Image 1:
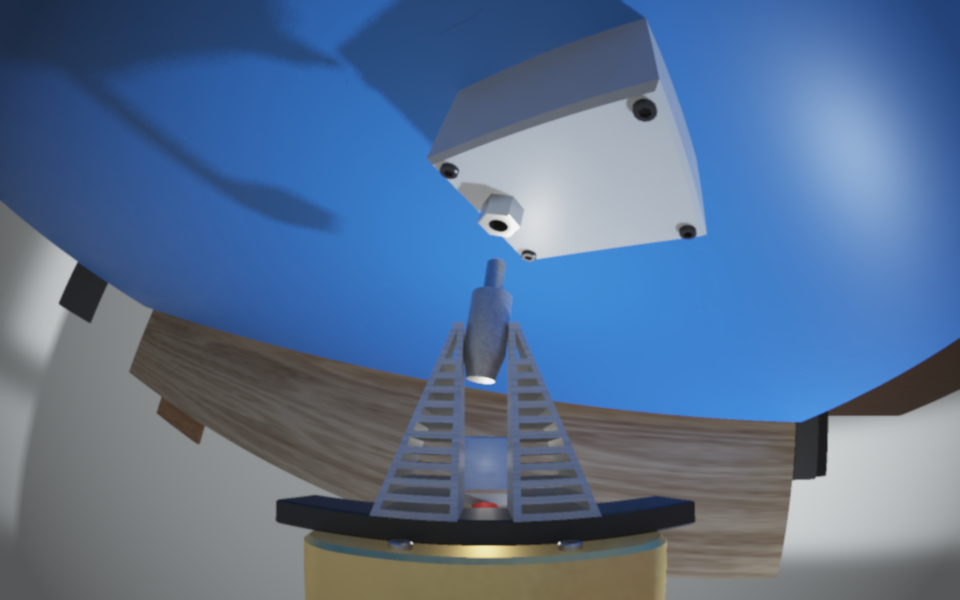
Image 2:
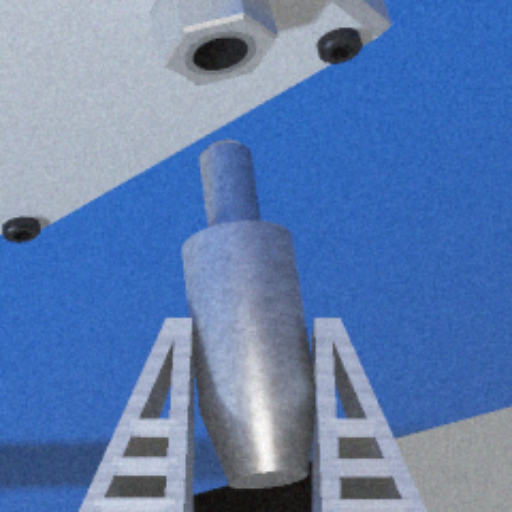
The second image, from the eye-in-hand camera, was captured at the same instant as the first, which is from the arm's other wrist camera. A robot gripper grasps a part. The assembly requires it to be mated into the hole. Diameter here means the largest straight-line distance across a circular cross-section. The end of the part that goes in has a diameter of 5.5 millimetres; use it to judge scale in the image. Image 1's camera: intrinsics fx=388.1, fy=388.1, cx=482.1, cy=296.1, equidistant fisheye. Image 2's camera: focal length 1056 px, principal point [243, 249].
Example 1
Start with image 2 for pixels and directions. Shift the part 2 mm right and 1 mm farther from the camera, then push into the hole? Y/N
No. Swing the part's back end 5.3° right, pivoting on its tip. Then make that move, and slide it straight in.
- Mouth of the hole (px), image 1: [498, 225]
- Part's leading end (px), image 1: [496, 261]
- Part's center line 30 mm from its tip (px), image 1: [482, 362]
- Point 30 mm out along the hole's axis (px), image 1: [475, 315]
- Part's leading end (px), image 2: [224, 149]
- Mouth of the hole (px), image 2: [220, 53]
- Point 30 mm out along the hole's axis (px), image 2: [283, 304]
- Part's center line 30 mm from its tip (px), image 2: [261, 429]
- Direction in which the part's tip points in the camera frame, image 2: [-0.12, -0.91, 0.40]
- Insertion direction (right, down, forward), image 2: [-0.21, -0.90, 0.39]
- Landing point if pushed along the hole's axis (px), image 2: [201, 54]
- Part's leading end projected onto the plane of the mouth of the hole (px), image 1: [505, 227]
